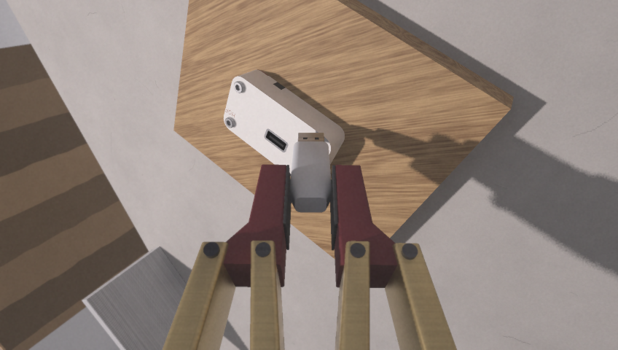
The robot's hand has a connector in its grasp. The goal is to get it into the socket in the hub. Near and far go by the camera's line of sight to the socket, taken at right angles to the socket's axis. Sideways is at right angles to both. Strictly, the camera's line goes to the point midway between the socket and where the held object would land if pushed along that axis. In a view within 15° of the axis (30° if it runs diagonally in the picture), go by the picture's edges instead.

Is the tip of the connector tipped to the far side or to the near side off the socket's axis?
Far side
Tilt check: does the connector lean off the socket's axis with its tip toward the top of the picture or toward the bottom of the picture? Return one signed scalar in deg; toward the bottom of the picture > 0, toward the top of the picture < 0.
-23
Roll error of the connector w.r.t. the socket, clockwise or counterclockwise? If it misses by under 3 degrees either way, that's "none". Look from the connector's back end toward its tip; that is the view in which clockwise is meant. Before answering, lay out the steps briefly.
Across its tip, its midline runs from (298, 136) to (323, 136)
Matched to the socket, that would run from (299, 132) to (322, 140)
So it's rolled about 23° counterclockwise
Final answer: Counterclockwise
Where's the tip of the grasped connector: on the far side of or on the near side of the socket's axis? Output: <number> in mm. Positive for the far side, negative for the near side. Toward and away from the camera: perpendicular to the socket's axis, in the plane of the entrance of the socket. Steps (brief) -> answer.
Tip at (311, 136), socket at (276, 140)
Gap along the axis ≈ 4.0 mm
Pushed straight in, it lands at (315, 133)
Its miss has a component of 36.4 px to the near side
Scale that way ≈ 1.5 px/mm
Offset = 36.4 / 1.5 = 24.3 mm
Final answer: -24.3
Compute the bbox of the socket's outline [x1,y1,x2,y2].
[265, 130, 286, 151]
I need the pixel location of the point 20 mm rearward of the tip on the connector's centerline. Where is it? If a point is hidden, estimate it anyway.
(310, 159)
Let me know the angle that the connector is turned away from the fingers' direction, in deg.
17
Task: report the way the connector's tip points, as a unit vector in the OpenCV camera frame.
[0.01, -0.59, 0.81]
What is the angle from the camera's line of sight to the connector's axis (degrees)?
29
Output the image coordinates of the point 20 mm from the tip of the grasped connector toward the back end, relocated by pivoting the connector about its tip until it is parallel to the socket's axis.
(287, 153)
